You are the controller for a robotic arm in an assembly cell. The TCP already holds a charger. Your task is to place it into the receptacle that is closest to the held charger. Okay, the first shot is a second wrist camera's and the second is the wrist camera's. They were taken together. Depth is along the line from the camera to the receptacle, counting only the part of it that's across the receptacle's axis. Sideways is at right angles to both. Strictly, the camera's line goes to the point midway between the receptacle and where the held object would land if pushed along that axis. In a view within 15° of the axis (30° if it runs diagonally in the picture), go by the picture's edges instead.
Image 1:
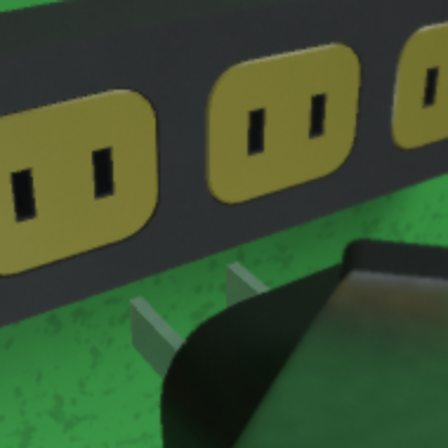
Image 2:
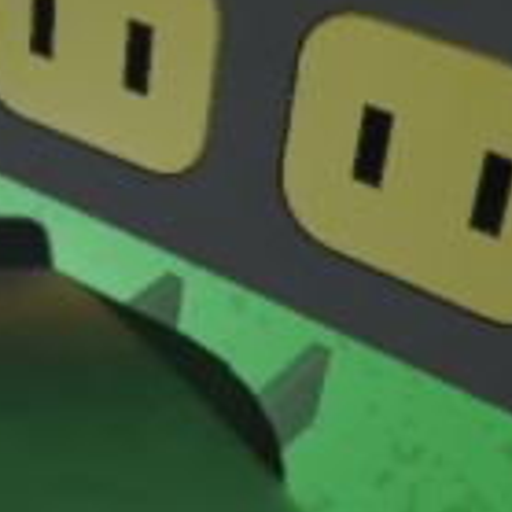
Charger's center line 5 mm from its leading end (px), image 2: (207, 373)
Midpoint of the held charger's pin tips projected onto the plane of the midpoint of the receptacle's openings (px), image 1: (63, 182)
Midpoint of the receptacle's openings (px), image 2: (431, 170)
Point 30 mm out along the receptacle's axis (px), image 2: (273, 312)
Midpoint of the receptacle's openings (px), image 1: (64, 184)
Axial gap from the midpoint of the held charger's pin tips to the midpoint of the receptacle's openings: 3.4 cm
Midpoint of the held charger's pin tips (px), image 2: (244, 341)
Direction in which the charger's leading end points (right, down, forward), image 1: [-0.61, -0.42, 0.67]
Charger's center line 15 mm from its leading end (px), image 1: (258, 373)
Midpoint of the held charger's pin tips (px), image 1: (183, 301)
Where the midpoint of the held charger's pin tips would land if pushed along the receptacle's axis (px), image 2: (431, 173)
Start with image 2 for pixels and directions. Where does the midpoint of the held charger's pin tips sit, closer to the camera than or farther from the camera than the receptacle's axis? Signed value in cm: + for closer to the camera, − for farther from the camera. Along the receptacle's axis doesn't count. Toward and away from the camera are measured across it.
0.0
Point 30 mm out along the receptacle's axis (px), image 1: (165, 286)
